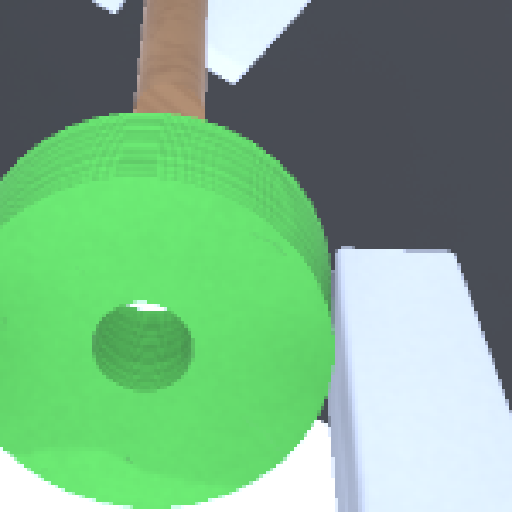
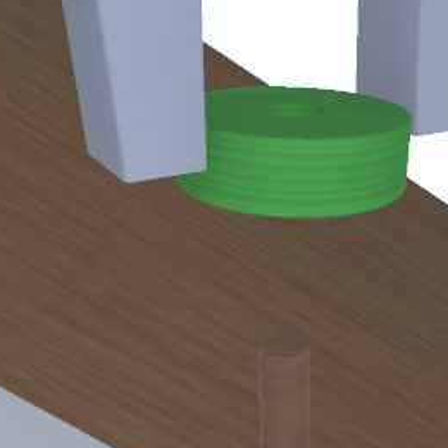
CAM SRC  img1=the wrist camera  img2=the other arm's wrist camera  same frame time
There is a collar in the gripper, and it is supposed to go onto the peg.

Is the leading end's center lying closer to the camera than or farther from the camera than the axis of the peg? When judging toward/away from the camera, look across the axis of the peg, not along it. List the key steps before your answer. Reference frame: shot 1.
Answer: Shot 1: leading end at (152, 269), peg at (169, 114)
Shot 2: leading end at (291, 178), peg at (283, 344)
Let g be the gap along the axis, d the offset away from shot 1's camera, and s the offset to the right in shot 1
s ≈ -0.6 mm
In shot 1 it looks 11.3 mm out along the axis: 0.55 g + 0.83 d = 11.3
In shot 2 it looks 19.2 mm out along the axis: 0.88 g + 0.43 d - 0.22 s = 19.2
Solving: g = 22.2 mm, d = -1.1 mm
Final answer: Closer

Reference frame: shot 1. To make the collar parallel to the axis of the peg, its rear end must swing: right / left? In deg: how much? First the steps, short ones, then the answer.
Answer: Leading end at (152, 269)
10 mm back along its center line: (140, 361)
If it were straight, that would be at (145, 365)
The difference has a component of 4.9 px left
At about 14.21 px/mm, that's 4.9 / 14.21 = 0.3 mm
Its rear end leans asin(0.3 / 10) = 2° that way, so its leading end points right
Final answer: 2° right

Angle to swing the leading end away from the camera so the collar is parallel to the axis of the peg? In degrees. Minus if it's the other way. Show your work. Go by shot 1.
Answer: If it were straight, the collar would be seen about 38° from end-on
It's seen about 37° from end-on
Its rear end leans 38 - 37 = 1° closer to the camera, so its leading end points farther from the camera
Final answer: -1

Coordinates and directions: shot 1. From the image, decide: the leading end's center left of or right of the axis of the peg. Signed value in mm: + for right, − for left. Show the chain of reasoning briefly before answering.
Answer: Leading end at (152, 269), peg at (169, 114)
Gap along the axis ≈ 22.4 mm
Pushed straight on, it lands at (163, 102)
Its miss has a component of 6.6 px left
Scale that way ≈ 11.06 px/mm
Offset = 6.6 / 11.06 = 0.6 mm
Final answer: -0.6
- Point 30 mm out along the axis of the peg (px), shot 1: (154, 356)
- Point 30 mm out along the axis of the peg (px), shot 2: (281, 115)
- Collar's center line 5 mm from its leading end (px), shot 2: (293, 138)
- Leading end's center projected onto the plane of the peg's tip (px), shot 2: (292, 347)

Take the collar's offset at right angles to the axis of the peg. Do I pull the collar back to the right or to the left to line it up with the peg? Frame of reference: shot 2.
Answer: left

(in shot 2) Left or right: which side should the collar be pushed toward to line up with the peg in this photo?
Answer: left
